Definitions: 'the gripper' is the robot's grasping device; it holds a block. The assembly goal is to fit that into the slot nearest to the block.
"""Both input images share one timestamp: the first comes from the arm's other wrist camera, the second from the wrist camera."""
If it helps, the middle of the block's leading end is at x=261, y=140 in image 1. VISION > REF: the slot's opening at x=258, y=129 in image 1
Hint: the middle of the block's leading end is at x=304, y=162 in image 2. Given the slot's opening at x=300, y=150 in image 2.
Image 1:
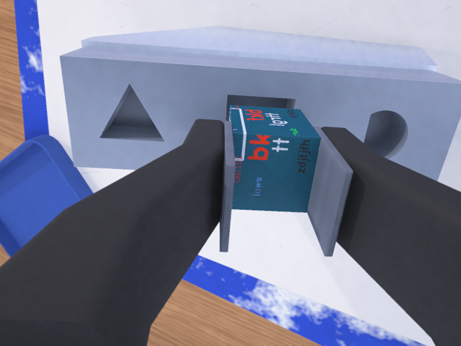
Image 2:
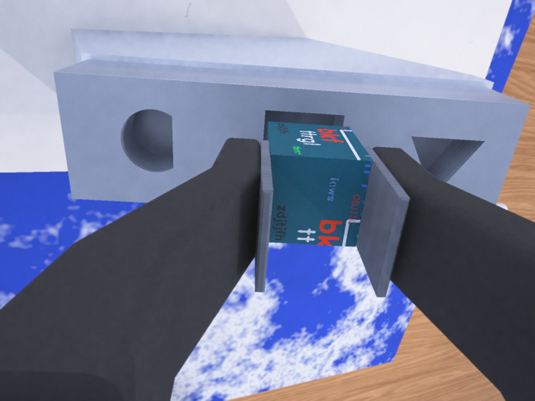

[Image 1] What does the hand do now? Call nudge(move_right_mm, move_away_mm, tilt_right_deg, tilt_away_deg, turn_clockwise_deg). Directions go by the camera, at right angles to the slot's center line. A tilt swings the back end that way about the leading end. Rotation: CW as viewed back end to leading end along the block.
nudge(0.0, -0.1, 0, 0, 0)
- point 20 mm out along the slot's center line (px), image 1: x=264, y=149
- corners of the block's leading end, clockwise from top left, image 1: x=229, y=104, x=300, y=109, x=289, y=172, x=225, y=169
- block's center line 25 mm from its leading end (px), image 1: x=270, y=171
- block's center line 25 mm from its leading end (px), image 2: x=314, y=198
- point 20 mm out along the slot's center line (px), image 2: x=307, y=174
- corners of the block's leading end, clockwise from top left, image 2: x=267, y=121, x=349, y=126, x=337, y=199, x=262, y=195
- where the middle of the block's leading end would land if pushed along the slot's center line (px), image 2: x=300, y=150
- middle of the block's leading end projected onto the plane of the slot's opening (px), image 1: x=258, y=129
